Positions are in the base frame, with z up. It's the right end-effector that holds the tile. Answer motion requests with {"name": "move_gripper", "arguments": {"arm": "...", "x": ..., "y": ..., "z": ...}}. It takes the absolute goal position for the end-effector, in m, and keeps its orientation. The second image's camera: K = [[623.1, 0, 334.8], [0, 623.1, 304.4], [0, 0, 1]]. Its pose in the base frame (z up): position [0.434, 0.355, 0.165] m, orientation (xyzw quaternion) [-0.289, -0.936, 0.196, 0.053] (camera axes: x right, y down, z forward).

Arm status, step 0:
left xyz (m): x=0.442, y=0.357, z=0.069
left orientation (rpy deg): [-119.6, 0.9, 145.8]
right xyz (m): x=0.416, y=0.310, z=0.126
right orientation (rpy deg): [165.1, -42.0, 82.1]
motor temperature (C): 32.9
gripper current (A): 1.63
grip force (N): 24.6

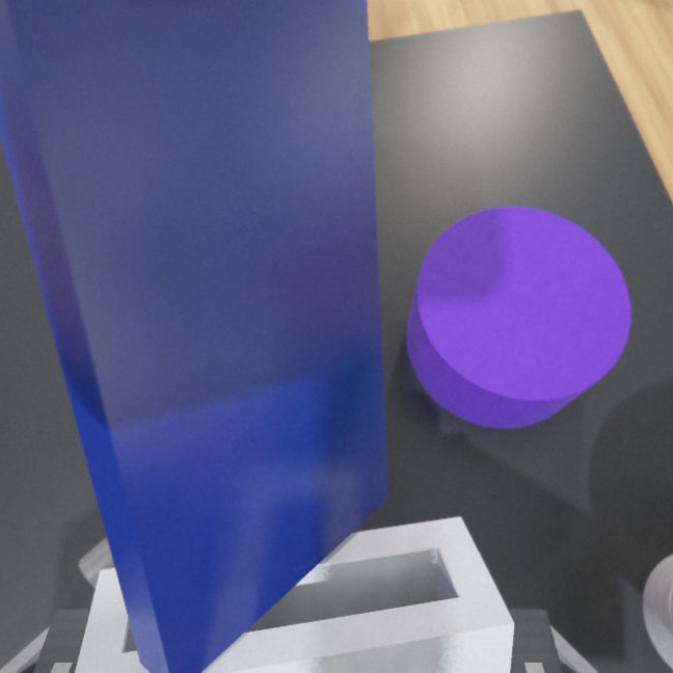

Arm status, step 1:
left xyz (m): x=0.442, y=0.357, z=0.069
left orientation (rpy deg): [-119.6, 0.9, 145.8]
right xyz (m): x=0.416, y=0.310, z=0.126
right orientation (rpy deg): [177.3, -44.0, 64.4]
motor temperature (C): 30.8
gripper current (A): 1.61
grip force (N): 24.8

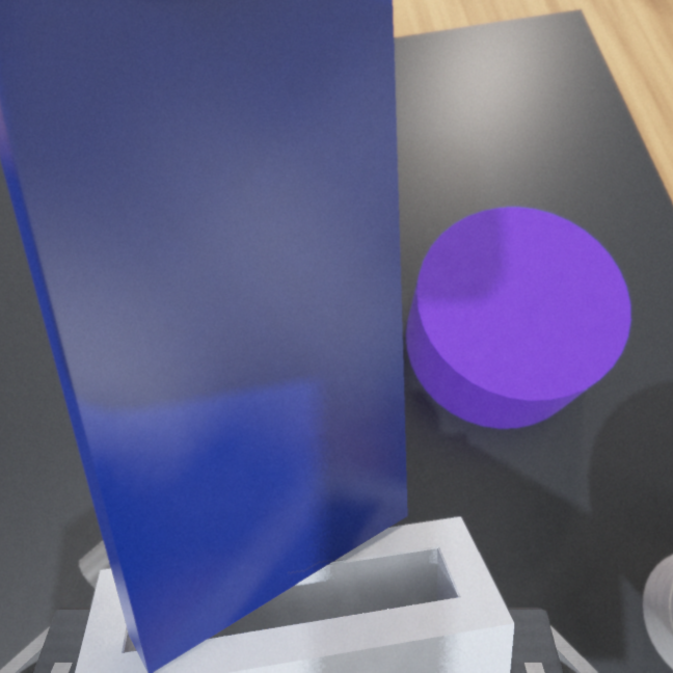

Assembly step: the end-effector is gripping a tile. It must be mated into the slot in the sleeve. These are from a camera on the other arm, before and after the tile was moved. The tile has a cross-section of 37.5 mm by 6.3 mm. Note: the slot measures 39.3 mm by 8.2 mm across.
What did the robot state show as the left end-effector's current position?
x=0.442, y=0.357, z=0.069
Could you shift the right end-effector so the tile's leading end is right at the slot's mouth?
{"name": "move_gripper", "arguments": {"arm": "right", "x": 0.416, "y": 0.313, "z": 0.128}}
